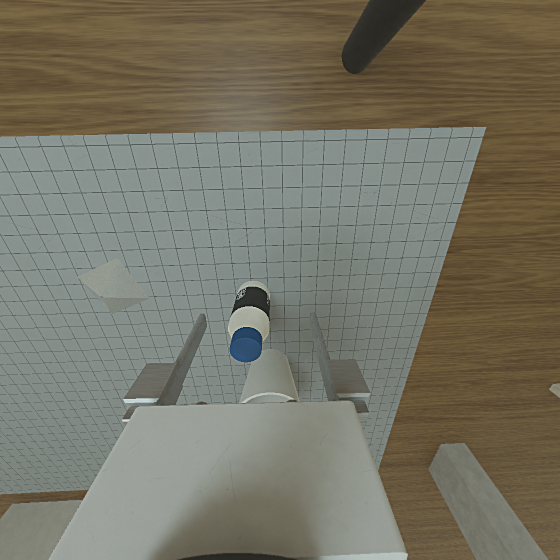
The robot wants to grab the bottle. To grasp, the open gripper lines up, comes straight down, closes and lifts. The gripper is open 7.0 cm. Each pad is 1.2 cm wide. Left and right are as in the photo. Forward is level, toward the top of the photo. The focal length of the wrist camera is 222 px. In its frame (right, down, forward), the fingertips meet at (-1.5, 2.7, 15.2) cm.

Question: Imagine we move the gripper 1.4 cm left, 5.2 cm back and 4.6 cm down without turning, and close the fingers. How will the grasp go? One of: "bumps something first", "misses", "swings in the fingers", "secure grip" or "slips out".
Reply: secure grip
